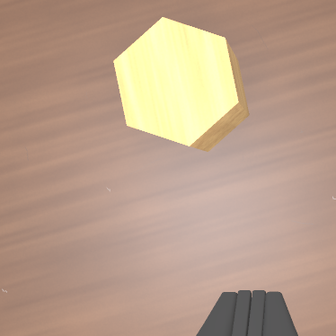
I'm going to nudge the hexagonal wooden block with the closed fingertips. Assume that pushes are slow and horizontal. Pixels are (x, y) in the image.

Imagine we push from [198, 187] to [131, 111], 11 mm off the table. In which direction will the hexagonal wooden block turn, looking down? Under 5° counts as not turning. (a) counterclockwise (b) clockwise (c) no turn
b
